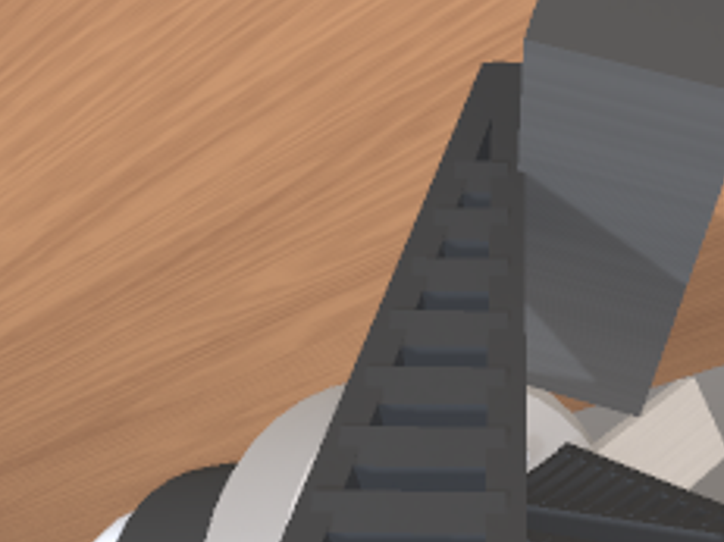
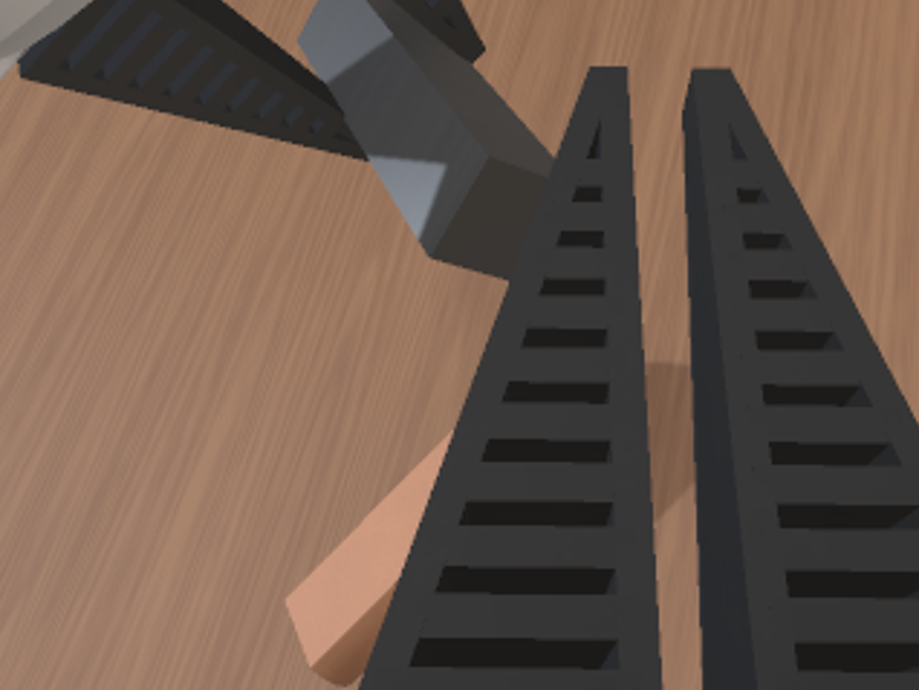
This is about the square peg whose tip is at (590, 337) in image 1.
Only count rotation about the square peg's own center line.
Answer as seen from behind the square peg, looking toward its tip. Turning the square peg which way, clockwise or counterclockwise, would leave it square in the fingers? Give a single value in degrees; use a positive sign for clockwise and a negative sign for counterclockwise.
-16
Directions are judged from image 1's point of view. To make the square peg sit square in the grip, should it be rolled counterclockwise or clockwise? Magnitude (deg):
counterclockwise, 16°
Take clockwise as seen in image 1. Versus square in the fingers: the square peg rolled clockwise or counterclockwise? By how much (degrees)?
clockwise, 16°
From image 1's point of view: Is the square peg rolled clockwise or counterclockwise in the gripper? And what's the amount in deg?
clockwise, 16°
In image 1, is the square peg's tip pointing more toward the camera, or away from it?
away
